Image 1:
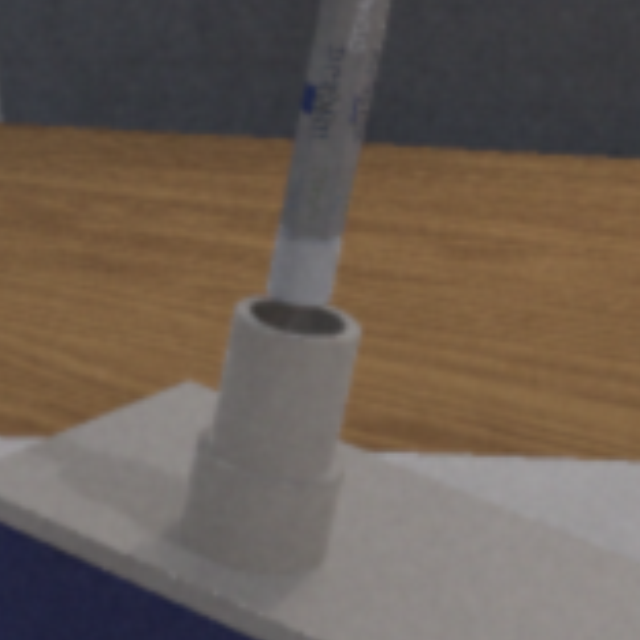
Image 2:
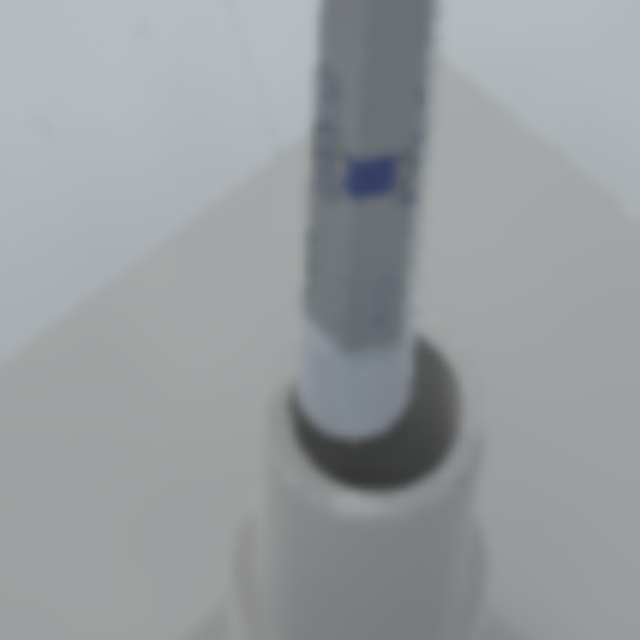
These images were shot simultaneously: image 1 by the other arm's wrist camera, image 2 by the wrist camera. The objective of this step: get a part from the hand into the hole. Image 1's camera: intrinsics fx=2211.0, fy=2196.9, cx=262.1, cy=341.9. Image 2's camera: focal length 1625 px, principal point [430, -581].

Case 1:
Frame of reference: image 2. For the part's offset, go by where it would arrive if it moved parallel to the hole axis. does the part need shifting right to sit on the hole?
yes
